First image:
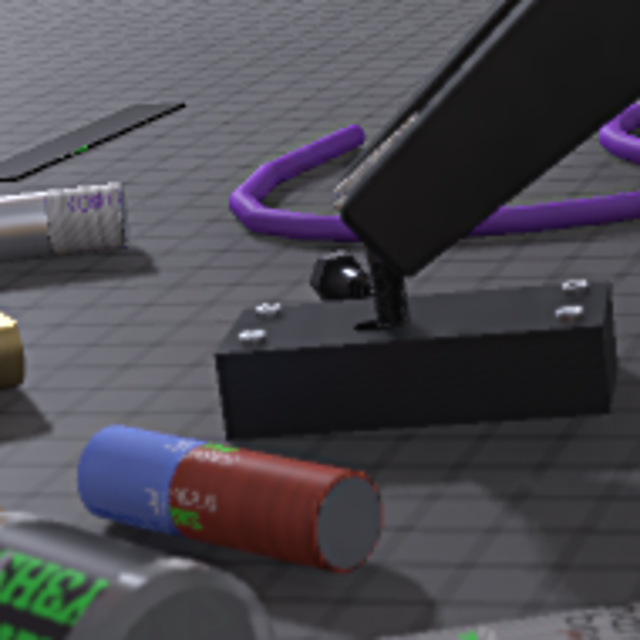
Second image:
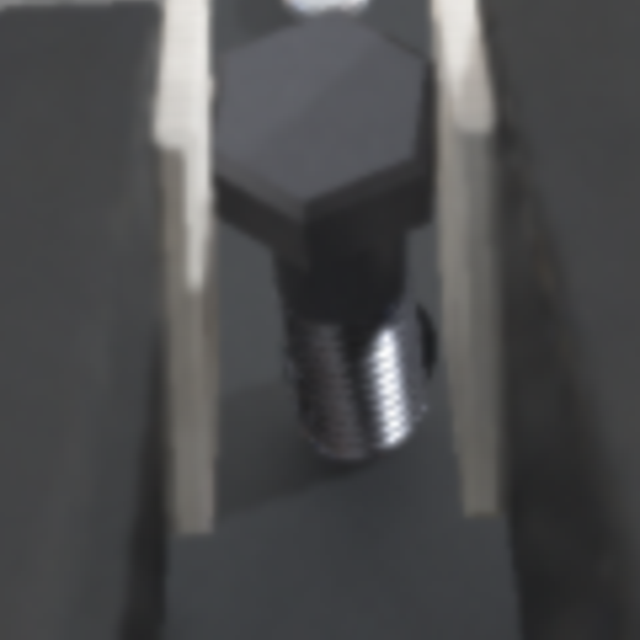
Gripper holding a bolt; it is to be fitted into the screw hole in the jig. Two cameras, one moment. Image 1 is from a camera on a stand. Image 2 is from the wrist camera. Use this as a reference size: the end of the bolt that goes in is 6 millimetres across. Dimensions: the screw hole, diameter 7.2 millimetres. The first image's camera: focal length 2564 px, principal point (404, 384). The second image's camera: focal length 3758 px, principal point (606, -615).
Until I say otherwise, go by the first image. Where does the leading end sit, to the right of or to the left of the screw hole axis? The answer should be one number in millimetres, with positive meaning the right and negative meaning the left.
3
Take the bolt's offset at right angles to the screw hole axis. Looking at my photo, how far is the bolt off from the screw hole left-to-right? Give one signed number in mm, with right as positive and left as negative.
+3 mm
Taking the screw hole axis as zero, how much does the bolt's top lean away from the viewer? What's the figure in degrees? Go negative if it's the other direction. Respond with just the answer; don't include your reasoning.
-2.0
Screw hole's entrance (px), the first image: (375, 325)
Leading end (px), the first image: (393, 322)
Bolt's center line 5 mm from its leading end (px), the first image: (389, 293)
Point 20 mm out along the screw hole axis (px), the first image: (360, 207)
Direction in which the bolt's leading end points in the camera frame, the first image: [0.13, 0.94, 0.33]
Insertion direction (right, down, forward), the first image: [0.11, 0.95, 0.29]
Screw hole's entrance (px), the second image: (359, 349)
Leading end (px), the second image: (360, 406)
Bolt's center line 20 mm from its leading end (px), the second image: (325, 142)
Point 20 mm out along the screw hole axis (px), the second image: (341, 93)
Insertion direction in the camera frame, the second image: [-0.01, 0.71, 0.70]
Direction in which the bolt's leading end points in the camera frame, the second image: [0.03, 0.73, 0.68]
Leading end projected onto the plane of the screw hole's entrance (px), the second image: (360, 409)
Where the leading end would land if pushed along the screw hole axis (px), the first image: (393, 323)
